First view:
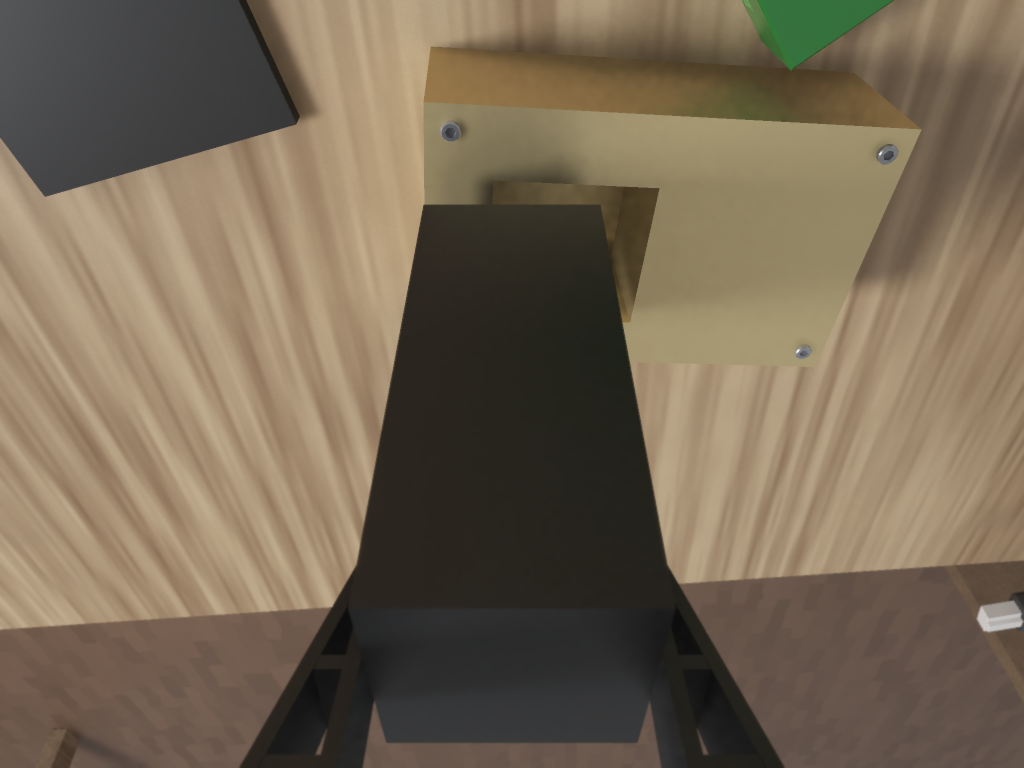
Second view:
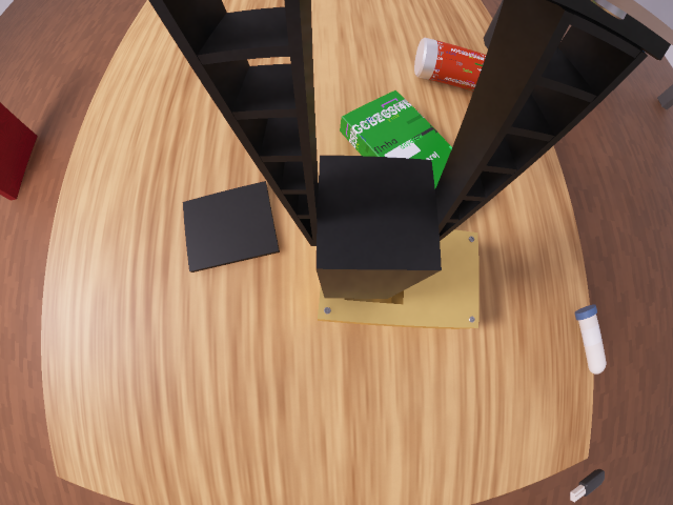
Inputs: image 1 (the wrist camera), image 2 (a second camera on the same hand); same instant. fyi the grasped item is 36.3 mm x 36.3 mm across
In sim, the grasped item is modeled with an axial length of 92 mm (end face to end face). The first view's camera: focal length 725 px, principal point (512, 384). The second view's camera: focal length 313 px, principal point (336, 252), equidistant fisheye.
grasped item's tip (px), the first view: (512, 278)
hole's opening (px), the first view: (567, 257)
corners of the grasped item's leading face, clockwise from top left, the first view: (423, 204), (600, 204), (588, 342), (435, 342)
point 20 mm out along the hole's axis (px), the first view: (576, 306)
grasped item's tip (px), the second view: (356, 267)
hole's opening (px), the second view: (375, 272)
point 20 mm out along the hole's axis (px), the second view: (382, 266)
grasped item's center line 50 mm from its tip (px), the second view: (365, 245)
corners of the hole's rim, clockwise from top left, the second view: (348, 241), (405, 247), (403, 304), (344, 299)
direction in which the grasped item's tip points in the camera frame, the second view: [-0.01, 0.23, 0.97]
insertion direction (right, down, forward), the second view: [-0.06, 0.25, 0.97]
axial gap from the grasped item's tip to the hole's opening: 10.3 mm
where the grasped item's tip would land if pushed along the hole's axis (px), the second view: (354, 270)
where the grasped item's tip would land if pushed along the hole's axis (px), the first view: (510, 254)
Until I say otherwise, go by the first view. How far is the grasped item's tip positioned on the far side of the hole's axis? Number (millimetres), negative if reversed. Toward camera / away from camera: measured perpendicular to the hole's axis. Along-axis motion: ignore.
-3.0
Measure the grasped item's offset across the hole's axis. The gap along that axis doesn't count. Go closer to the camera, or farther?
Farther.
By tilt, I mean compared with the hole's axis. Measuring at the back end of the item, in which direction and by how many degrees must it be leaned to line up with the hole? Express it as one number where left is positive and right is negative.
-3°
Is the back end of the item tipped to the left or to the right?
left
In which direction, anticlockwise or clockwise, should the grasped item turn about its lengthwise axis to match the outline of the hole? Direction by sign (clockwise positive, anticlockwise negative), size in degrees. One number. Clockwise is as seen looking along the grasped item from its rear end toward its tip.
4
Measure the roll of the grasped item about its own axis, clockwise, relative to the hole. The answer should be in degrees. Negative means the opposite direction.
-4
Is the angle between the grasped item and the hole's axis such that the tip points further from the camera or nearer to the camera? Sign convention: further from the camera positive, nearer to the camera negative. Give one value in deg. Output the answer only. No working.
0
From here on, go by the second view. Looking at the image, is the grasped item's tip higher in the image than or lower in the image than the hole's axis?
higher
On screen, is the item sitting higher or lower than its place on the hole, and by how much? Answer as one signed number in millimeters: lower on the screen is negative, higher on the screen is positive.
+1.3 mm
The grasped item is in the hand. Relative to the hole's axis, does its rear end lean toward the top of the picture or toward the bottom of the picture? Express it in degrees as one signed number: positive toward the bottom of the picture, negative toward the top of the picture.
1
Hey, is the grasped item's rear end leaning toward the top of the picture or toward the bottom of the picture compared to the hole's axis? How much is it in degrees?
down, 1 deg
